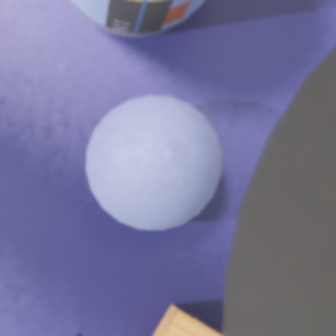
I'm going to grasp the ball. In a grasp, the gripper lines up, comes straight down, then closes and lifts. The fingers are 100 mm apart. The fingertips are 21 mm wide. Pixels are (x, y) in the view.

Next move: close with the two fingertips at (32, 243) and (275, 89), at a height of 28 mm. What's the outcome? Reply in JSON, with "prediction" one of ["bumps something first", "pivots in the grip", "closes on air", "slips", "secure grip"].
{"prediction": "secure grip"}
